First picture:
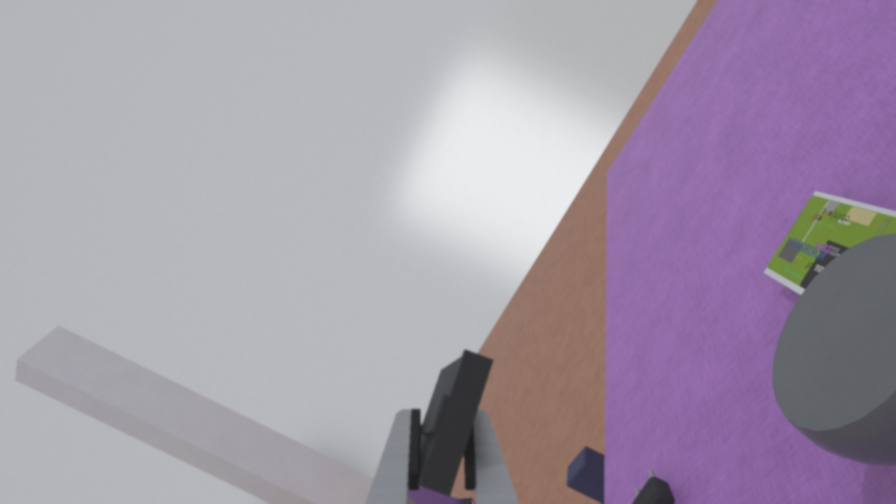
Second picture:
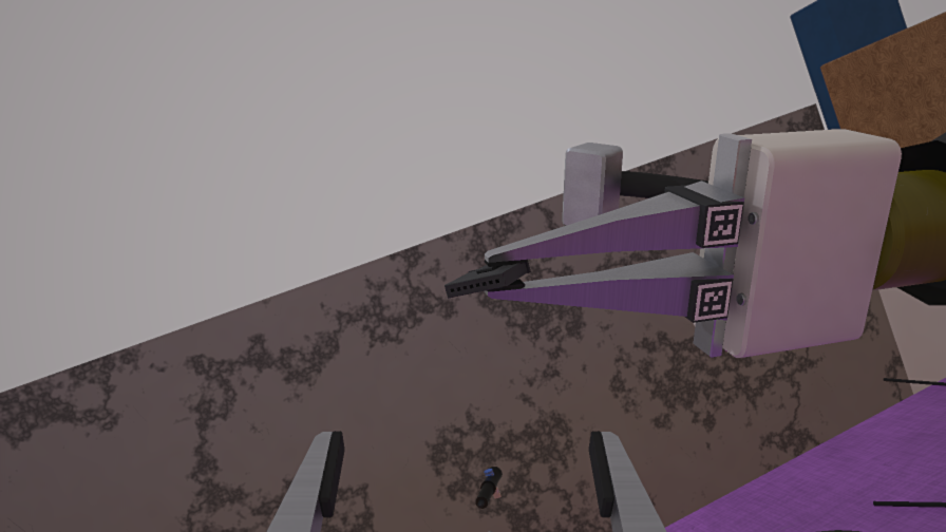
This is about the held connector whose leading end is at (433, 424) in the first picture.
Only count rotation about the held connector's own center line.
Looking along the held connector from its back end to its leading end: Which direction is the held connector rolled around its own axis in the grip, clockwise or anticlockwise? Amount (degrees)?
clockwise, 19 degrees
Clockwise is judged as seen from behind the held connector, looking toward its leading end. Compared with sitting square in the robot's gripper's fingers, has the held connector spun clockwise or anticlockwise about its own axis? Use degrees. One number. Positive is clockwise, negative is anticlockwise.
+19
